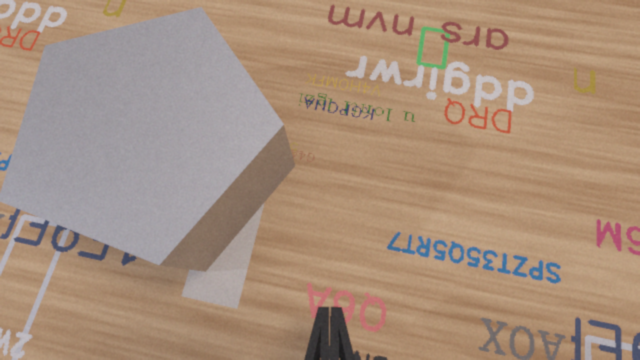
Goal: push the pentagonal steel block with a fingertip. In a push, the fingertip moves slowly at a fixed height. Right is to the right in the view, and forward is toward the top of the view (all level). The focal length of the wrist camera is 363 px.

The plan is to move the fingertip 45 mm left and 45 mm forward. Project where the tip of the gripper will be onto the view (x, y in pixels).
[189, 169]

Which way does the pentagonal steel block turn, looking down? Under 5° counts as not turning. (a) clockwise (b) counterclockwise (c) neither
c
